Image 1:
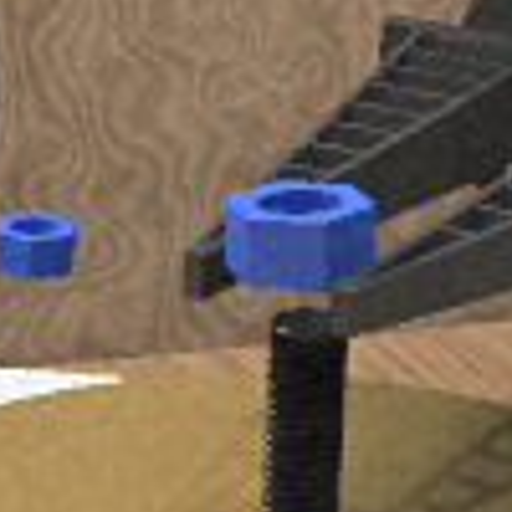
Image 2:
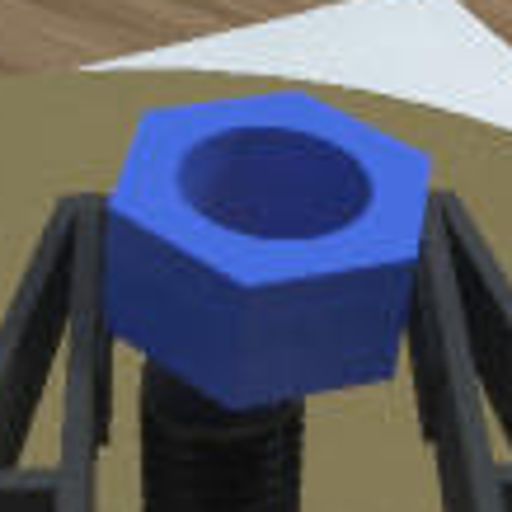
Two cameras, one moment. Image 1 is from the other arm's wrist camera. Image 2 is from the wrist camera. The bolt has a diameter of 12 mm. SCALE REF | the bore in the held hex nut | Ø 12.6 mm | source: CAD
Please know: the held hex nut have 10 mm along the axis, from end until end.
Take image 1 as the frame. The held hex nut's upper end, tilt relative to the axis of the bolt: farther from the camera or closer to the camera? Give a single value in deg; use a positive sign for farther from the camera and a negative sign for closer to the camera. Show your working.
If it were straight, the held hex nut would be seen about 70° from end-on
It's seen about 72° from end-on
Its upper end leans 72 - 70 = 2° farther from the camera, so its bottom points closer to the camera
Final answer: 2
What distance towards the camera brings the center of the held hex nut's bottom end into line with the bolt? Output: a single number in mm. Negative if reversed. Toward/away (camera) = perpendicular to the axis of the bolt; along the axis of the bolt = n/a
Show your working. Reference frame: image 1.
Image 1: bottom at (300, 269), bolt at (310, 321)
Image 2: bottom at (259, 304), bolt at (221, 374)
Let g be the gap along the axis, d the offset away from image 1's camera, and s the offset to the right in image 1
s ≈ -1.7 mm
In image 1 it looks 7.4 mm out along the axis: 0.93 g + 0.36 d = 7.4
In image 2 it looks 4.7 mm out along the axis: 0.74 g - 0.58 d - 0.34 s = 4.7
Solving: g = 7.2 mm, d = 2.0 mm
Final answer: 2.0
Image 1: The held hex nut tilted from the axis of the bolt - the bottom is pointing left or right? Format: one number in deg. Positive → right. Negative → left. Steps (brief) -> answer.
Bottom at (300, 269)
10 mm back along its center line: (299, 203)
If it were straight, that would be at (304, 203)
The difference has a component of 5.2 px left
At about 6.99 px/mm, that's 5.2 / 6.99 = 0.7 mm
Its upper end leans asin(0.7 / 10) = 4° that way, so its bottom points right
Final answer: 4
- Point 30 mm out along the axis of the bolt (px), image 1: (321, 121)
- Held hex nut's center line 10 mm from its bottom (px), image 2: (274, 183)
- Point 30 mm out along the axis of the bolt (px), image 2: (224, 1)
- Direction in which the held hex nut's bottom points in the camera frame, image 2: [-0.07, 0.78, 0.62]
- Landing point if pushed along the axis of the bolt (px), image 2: (257, 383)
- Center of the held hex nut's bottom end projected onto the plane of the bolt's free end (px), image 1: (298, 315)
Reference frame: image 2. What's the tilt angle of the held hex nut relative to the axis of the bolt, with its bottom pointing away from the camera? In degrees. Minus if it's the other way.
-1
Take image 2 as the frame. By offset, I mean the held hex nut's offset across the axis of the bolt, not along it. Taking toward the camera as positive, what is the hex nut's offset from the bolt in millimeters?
0.8 mm
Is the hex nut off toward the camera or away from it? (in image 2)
toward
